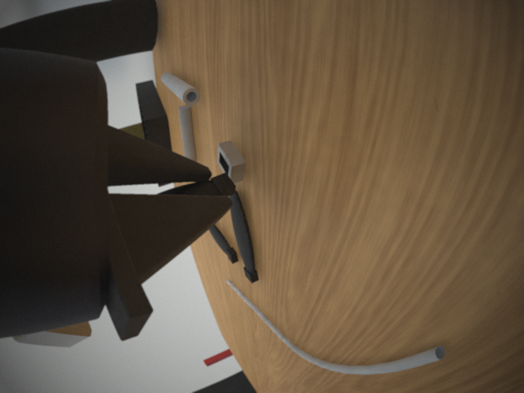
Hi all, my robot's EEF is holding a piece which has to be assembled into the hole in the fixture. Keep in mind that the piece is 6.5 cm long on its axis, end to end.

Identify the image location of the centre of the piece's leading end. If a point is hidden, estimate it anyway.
[230, 182]

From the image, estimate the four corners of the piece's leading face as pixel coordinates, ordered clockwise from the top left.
[226, 172], [236, 185], [234, 192], [225, 179]

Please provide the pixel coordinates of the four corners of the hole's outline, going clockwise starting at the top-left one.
[220, 152], [228, 166], [227, 175], [219, 161]

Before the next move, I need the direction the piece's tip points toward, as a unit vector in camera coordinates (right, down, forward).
[0.80, -0.38, 0.47]

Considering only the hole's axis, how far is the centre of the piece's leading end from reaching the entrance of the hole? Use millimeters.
2 mm

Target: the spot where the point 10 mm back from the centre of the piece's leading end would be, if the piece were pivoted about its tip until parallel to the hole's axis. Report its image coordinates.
[211, 188]

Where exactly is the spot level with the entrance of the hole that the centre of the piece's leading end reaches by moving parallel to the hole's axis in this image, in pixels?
[234, 181]

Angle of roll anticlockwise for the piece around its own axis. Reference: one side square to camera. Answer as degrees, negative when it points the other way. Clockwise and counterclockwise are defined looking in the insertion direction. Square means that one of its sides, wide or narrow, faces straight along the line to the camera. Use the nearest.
+34.1

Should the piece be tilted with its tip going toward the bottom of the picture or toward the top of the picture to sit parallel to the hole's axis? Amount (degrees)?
down, 4.7°

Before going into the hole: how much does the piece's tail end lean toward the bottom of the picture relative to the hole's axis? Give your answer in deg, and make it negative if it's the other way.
+4.7

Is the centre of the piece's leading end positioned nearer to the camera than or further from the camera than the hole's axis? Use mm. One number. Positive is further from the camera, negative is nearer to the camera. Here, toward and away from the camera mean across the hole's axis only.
-8

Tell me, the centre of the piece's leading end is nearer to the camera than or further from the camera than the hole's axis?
nearer
